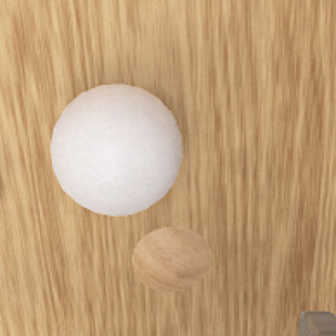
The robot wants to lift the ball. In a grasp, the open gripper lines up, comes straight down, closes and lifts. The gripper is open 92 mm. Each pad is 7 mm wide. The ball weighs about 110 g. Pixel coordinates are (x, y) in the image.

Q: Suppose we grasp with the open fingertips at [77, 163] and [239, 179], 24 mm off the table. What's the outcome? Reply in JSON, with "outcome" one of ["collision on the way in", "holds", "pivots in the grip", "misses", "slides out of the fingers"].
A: {"outcome": "collision on the way in"}
